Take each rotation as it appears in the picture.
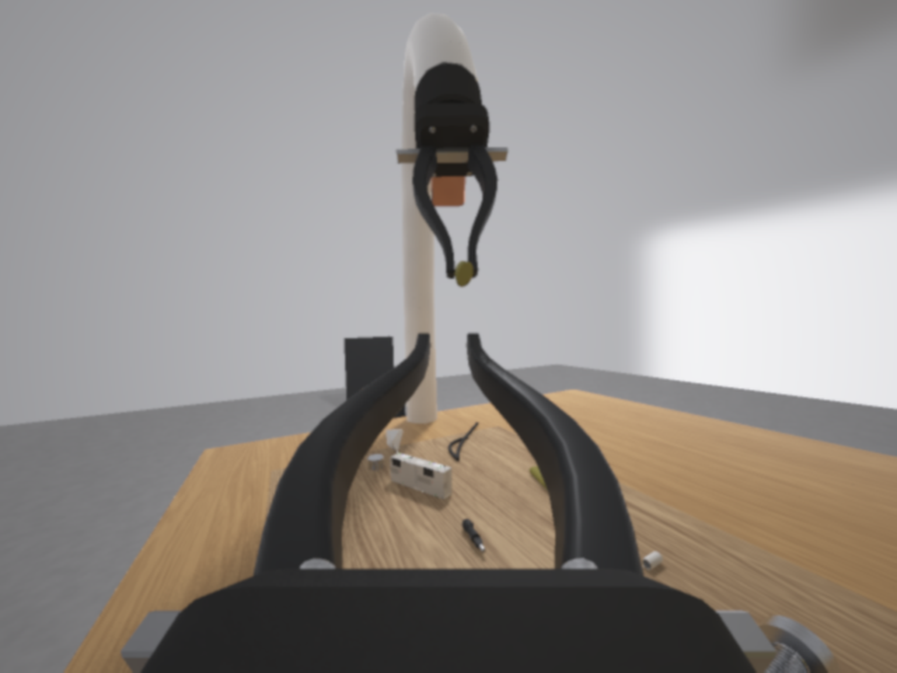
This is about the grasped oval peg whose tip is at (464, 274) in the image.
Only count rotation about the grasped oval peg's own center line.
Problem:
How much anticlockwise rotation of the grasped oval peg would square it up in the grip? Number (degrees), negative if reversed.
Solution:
20
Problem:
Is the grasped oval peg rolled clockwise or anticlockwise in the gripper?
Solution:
clockwise
